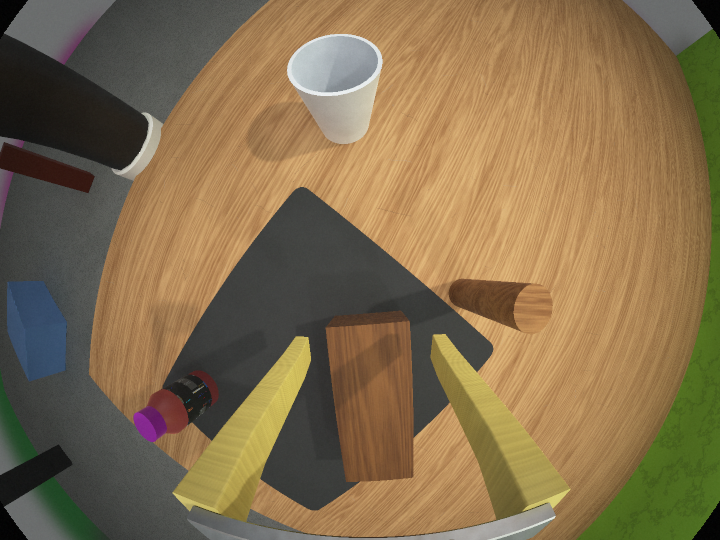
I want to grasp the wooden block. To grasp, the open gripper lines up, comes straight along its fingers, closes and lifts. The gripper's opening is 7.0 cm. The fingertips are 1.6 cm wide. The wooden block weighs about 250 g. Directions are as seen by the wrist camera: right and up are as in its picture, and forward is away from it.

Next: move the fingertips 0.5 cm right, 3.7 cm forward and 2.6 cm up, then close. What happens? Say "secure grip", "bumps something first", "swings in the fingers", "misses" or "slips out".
misses

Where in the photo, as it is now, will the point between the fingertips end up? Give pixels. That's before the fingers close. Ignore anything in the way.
[375, 296]

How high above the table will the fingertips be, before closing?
4.7 cm
